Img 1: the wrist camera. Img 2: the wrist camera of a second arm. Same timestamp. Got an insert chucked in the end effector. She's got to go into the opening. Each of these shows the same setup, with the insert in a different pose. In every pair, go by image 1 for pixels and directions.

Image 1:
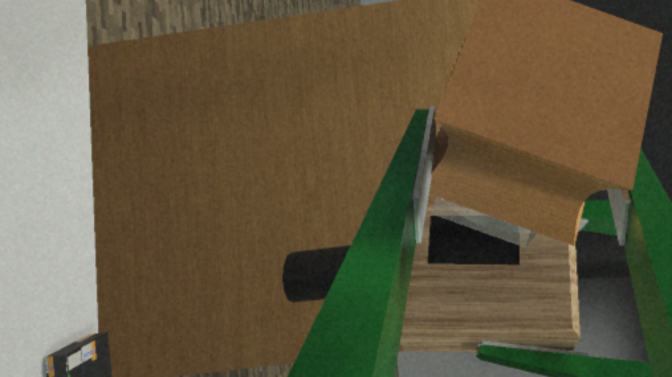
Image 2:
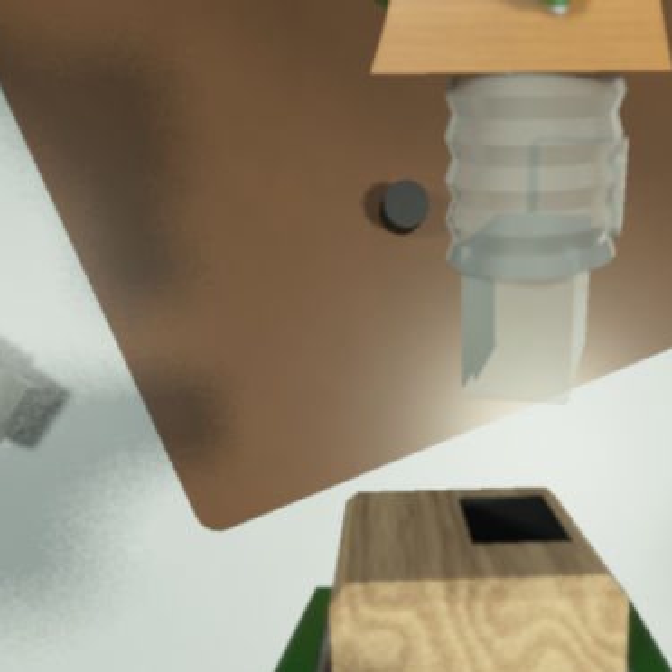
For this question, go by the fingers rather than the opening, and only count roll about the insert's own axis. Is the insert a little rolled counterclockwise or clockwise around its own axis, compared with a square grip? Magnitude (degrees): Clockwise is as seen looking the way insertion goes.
clockwise, 16 degrees
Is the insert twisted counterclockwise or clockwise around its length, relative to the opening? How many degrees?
clockwise, 16 degrees
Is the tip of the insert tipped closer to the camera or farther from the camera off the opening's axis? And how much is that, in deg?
farther, 2 degrees
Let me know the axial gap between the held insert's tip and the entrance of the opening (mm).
23.4 mm

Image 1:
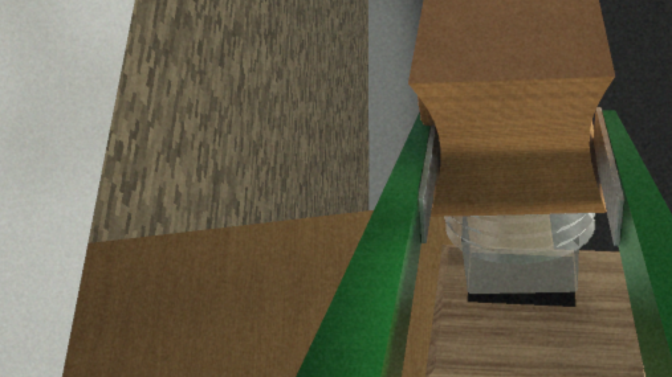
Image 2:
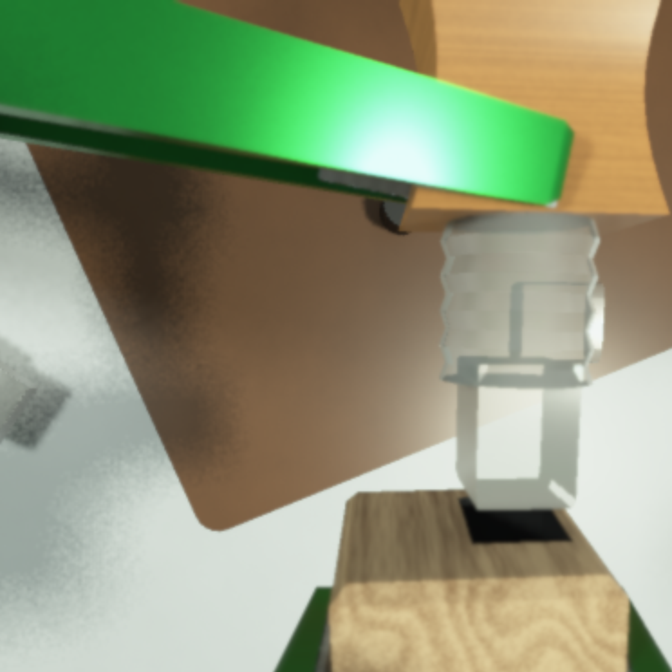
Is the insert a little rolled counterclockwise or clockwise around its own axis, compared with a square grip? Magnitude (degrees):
0 degrees
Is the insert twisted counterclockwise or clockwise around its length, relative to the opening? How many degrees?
counterclockwise, 2 degrees
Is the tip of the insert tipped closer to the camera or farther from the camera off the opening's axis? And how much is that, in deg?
closer, 2 degrees
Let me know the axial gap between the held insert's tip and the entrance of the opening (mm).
4.1 mm

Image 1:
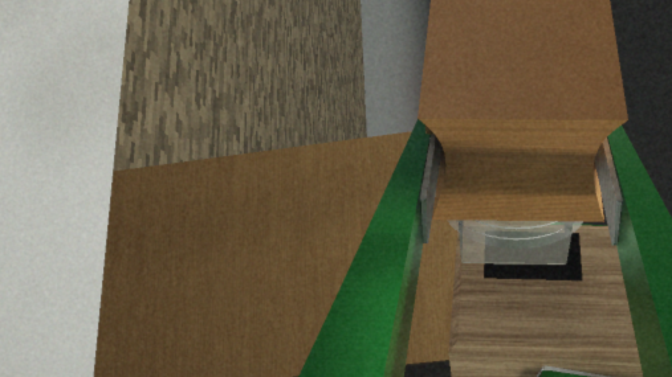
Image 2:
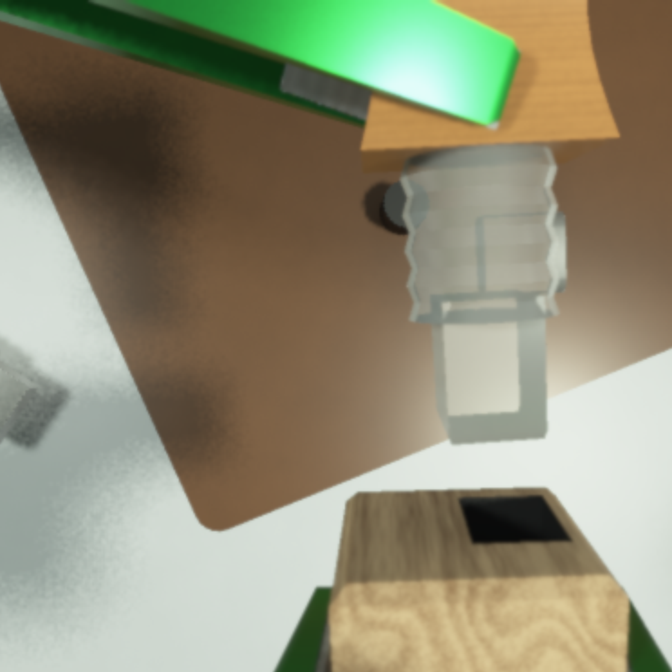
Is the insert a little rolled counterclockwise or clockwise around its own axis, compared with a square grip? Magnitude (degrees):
0 degrees
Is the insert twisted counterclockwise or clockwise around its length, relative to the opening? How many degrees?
counterclockwise, 1 degree
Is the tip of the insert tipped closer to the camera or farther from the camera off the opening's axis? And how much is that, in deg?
farther, 2 degrees
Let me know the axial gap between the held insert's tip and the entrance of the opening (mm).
13.7 mm
